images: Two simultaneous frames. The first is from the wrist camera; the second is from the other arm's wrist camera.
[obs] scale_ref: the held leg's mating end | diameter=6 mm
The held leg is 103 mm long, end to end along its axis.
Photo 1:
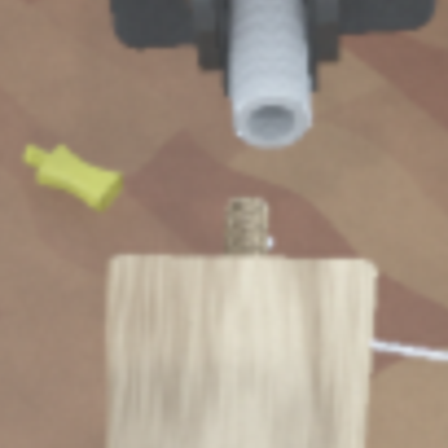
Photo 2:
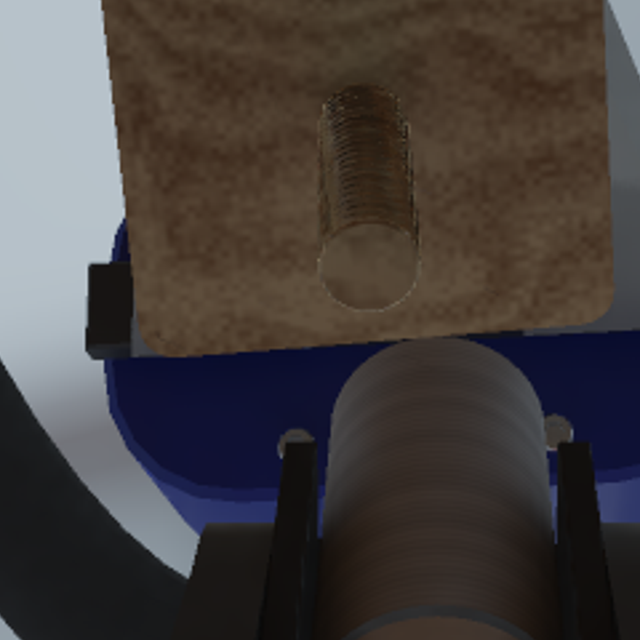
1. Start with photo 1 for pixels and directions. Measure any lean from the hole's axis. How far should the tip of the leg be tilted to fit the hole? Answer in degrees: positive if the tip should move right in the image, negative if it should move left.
-3.1°
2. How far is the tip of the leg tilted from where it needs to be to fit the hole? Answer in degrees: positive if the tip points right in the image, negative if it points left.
+3.1°
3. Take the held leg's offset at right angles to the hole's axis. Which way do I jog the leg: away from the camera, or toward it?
toward
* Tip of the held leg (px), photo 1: (247, 210)
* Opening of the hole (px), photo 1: (271, 122)
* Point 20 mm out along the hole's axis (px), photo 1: (276, 241)
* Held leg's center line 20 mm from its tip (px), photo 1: (243, 334)
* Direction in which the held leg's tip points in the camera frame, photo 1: [0.03, -0.91, 0.40]
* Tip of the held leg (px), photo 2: (369, 267)
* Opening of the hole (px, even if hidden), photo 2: (437, 427)
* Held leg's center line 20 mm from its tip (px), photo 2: (363, 124)
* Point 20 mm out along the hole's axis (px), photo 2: (437, 244)
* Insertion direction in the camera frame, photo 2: [0.00, 0.28, -0.96]
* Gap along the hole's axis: 12.8 mm
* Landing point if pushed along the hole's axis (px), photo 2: (361, 388)
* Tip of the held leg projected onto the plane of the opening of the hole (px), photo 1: (244, 135)
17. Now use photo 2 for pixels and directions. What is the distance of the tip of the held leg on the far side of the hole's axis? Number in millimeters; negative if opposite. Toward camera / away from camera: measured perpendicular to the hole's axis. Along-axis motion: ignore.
-2.1
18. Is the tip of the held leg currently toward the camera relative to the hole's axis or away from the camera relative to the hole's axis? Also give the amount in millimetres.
Toward, 2.1 mm
